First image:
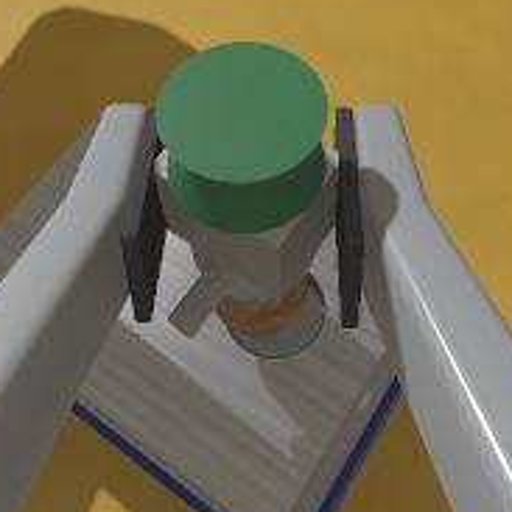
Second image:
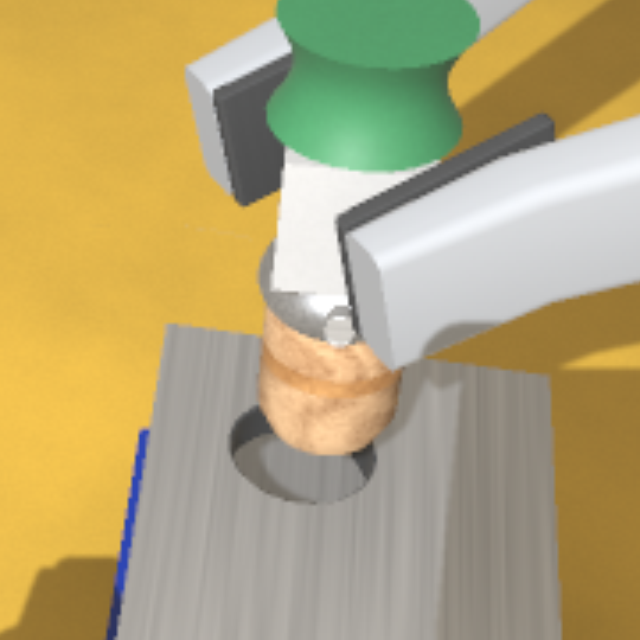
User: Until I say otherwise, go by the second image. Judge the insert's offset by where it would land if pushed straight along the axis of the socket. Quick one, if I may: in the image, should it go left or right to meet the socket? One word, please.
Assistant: left
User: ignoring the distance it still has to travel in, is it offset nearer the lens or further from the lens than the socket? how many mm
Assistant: nearer the lens, 1 mm
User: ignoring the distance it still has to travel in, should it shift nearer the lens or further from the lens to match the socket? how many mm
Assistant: further from the lens, 1 mm
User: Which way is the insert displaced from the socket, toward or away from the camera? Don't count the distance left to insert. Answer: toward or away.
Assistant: toward
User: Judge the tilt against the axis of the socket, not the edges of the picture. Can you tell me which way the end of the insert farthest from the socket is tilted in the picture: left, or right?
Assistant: Left
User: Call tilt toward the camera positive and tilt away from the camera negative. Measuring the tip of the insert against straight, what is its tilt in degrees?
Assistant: +4°
